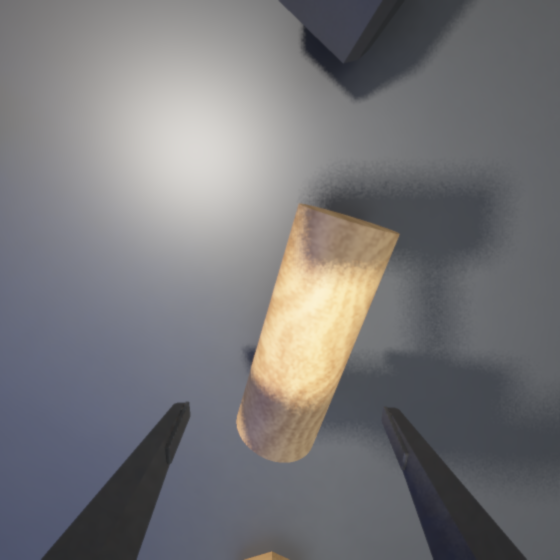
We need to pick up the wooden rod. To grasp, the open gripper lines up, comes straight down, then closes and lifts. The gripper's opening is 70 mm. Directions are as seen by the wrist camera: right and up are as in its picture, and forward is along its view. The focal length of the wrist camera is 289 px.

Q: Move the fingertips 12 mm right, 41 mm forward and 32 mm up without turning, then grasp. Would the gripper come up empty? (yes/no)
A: no
